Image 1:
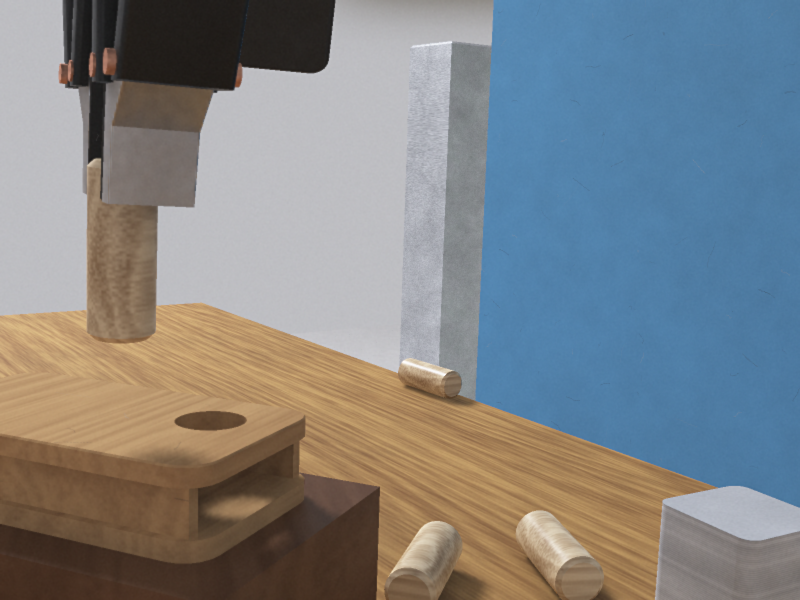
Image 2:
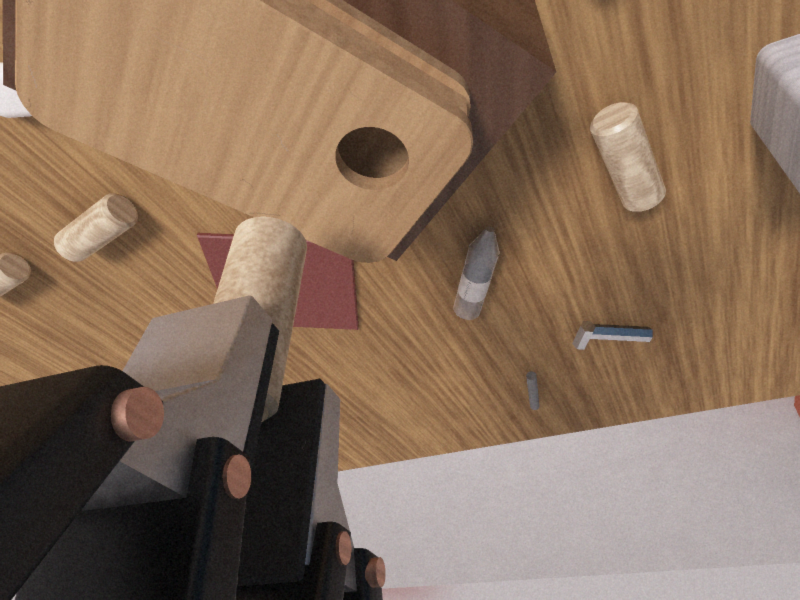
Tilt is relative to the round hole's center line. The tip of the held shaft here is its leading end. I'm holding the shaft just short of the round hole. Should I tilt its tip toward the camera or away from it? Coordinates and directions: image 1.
Toward the camera.
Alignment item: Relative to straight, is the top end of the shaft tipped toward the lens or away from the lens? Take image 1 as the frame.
The top end is tipped 3° toward the lens.
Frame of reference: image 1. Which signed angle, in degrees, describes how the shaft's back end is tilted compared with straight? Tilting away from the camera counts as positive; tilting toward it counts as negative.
-3°
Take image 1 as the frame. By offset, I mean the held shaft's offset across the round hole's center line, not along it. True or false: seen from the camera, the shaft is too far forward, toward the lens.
True
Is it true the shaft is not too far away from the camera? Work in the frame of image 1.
Yes
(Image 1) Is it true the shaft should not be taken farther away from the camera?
No
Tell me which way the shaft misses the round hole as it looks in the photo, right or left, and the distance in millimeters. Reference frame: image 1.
Left, 19.1 millimeters
